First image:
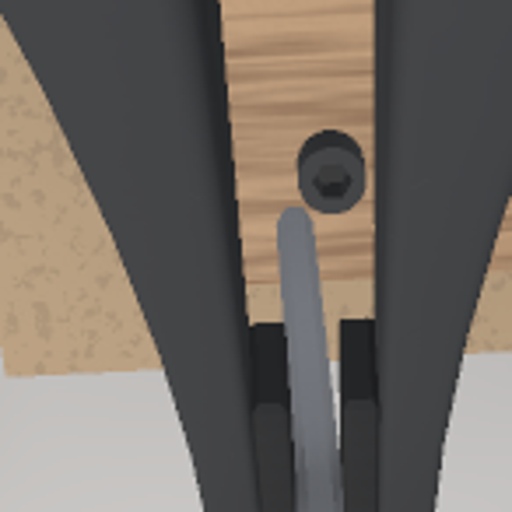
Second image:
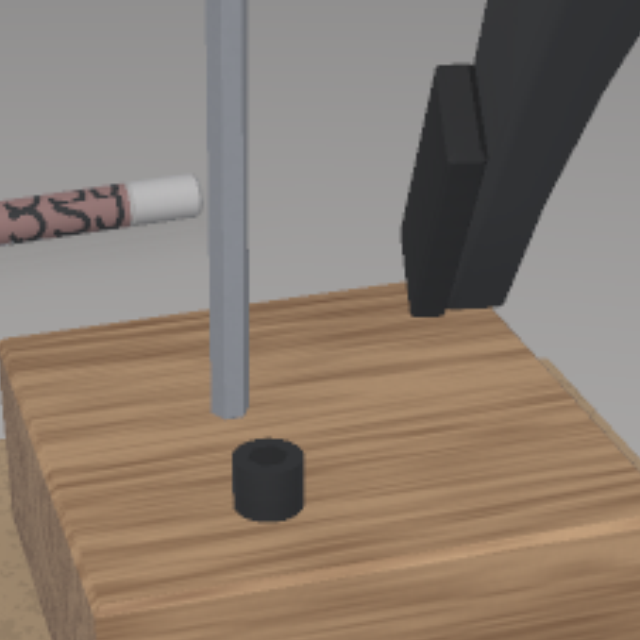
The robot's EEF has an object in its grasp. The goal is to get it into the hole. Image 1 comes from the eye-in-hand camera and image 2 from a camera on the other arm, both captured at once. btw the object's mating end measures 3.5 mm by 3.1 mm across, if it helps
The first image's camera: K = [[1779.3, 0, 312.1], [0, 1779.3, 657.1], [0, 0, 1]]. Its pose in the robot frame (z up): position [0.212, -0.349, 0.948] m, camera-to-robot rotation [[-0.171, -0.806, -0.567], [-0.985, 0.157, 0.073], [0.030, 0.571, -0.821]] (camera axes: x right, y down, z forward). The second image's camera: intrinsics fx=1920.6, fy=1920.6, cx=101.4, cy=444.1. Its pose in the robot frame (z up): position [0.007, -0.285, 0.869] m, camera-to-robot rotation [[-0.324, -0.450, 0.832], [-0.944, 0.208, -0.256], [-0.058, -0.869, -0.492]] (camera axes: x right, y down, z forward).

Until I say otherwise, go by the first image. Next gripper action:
Shift the object 4.0 mm right and 1.4 mm to the near side. Then slide it straight in.
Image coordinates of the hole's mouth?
[332, 181]
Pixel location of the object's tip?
[294, 221]
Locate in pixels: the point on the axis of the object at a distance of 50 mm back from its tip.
[319, 490]
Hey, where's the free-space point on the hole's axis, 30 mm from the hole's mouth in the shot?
[346, 307]
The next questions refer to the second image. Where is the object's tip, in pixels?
[229, 411]
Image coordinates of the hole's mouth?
[267, 455]
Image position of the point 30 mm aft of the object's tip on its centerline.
[227, 96]
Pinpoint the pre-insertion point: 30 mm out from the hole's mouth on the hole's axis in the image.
[262, 152]
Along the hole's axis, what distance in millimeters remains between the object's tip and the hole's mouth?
6.1 mm
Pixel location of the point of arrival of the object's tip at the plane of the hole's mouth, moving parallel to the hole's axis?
[231, 470]
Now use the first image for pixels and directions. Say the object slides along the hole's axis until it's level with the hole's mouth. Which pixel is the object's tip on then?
[293, 198]
